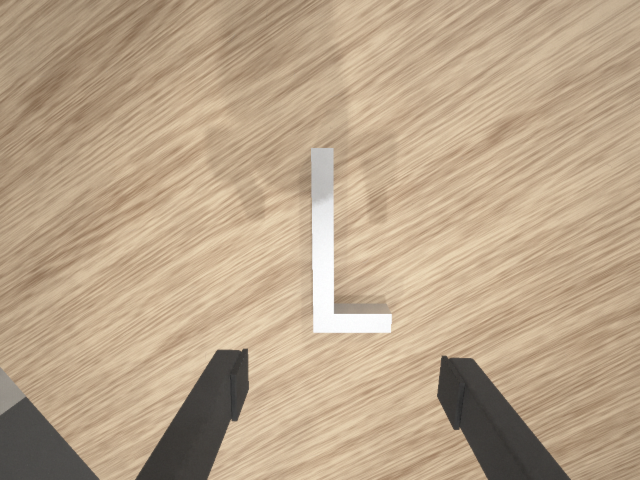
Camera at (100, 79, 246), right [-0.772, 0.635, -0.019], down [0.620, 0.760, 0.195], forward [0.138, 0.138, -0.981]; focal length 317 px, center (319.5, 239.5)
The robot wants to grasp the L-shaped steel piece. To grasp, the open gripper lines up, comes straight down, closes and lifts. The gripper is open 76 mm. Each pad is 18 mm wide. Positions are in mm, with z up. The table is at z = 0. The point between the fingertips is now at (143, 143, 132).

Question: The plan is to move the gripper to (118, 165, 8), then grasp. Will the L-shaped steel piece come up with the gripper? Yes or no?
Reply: No

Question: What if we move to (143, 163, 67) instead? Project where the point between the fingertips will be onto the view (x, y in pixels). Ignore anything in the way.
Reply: (357, 331)

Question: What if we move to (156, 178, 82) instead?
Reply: (360, 374)
